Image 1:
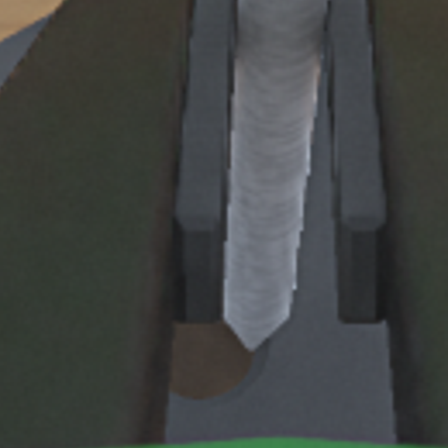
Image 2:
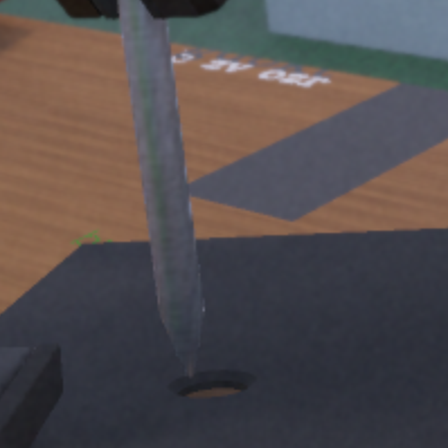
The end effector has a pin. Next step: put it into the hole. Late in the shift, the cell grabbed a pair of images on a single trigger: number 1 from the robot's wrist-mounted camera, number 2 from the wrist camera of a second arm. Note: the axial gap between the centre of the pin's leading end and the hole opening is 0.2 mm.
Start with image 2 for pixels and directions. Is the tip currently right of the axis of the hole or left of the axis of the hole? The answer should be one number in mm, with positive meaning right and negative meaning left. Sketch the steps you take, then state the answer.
Tip at [190, 376], hole at [212, 383]
Gap along the axis ≈ 0.2 mm
Pushed straight in, it lands at [190, 378]
Its miss has a component of 21.0 px left
Scale that way ≈ 10.83 px/mm
Offset = 21.0 / 10.83 = 1.9 mm
=> -1.9
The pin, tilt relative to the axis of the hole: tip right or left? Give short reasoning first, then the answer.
Tip at [190, 376]
30 mm back along its center line: [148, 54]
If it were straight, that would be at [159, 54]
The difference has a component of 11.5 px left
At about 11.42 px/mm, that's 11.5 / 11.42 = 1.0 mm
Its tail end leans asin(1.0 / 30) = 2° that way, so its tip points right
=> right
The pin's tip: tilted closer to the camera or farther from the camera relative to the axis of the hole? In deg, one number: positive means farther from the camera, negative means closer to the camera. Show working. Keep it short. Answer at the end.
If it were straight, the pin would be seen about 73° from end-on
It's seen about 75° from end-on
Its tail end leans 75 - 73 = 2° farther from the camera, so its tip points closer to the camera
=> -2
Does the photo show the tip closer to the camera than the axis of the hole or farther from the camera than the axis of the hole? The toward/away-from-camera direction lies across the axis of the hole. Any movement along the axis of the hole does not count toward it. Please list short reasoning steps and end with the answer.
Image 2: tip at [190, 376], hole at [212, 383]
Image 1: tip at [251, 345], hole at [199, 342]
Let g be the gap along the axis, d the offset away from image 2's camera, and s the offset to the right in image 2
s ≈ -1.9 mm
In image 2 it looks 0.8 mm out along the axis: 0.95 g + 0.3 d = 0.8
In image 1 it looks -0.4 mm out along the axis: 0.4 g - 0.69 d - 0.6 s = -0.4
Solving: g = 0.1 mm, d = 2.3 mm
=> farther
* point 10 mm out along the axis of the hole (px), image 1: [194, 268]
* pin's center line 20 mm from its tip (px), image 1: [265, 187]
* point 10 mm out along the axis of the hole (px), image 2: [202, 279]
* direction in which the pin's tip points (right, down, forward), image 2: [0.09, 0.97, 0.25]
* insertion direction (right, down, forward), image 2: [0.05, 0.96, 0.27]
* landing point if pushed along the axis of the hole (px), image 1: [251, 346]
